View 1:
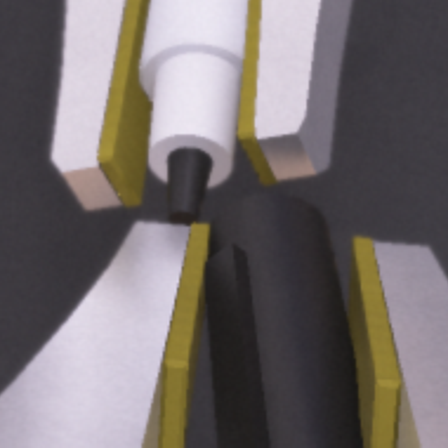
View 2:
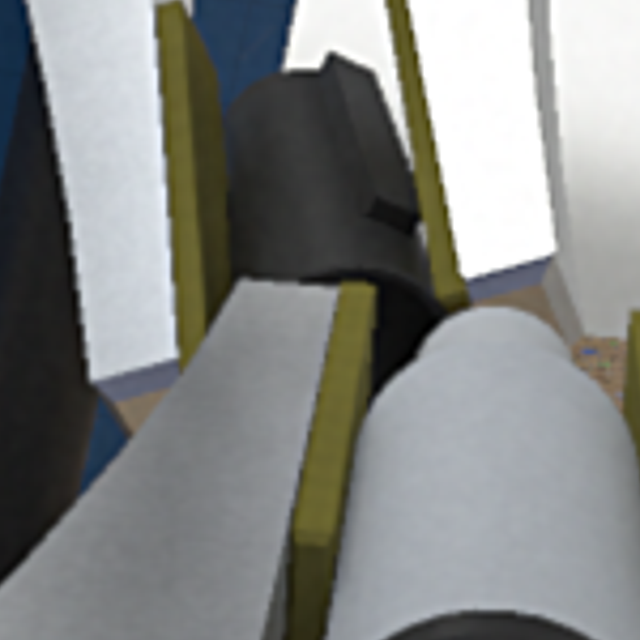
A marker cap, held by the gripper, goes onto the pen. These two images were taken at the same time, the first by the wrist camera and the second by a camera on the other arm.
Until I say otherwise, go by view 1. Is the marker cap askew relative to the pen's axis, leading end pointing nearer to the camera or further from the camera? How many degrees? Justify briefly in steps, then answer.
Leading end at (267, 238)
20 mm back along its center line: (286, 371)
If it were straight, that would be at (259, 385)
The difference has a component of 13.9 px nearer to the camera
At about 4.76 px/mm, that's 13.9 / 4.76 = 2.9 mm
Its tail end leans asin(2.9 / 20) = 8° that way, so its leading end points further from the camera
=> Further, 8 degrees

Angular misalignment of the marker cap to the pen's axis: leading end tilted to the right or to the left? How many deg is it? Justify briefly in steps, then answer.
Leading end at (267, 238)
20 mm back along its center line: (286, 371)
If it were straight, that would be at (259, 385)
The difference has a component of 24.8 px to the right
At about 8.8 px/mm, that's 24.8 / 8.8 = 2.8 mm
Its tail end leans asin(2.8 / 20) = 8° that way, so its leading end points to the left
=> Left, 8 degrees

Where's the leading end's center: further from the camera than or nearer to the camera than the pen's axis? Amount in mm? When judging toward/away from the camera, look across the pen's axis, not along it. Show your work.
View 1: leading end at (267, 238), pen at (183, 220)
View 2: leading end at (354, 366), pen at (496, 338)
Let g be the gap along the axis, d the offset away from view 1's camera, and s the offset to the right in view 1
s ≈ 10.9 mm
In view 1 it looks 0.8 mm out along the axis: 0.81 g + 0.59 d - 0.02 s = 0.8
In view 2 it looks -2.3 mm out along the axis: 0.35 g - 0.89 d - 0.31 s = -2.3
Solving: g = 1.7 mm, d = -0.6 mm
=> Nearer, 0.6 mm
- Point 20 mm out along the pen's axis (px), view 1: (166, 363)
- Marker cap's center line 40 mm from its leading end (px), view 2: (302, 162)
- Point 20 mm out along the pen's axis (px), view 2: (496, 248)
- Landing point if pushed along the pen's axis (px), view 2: (352, 375)
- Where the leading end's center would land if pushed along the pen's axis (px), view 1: (267, 226)
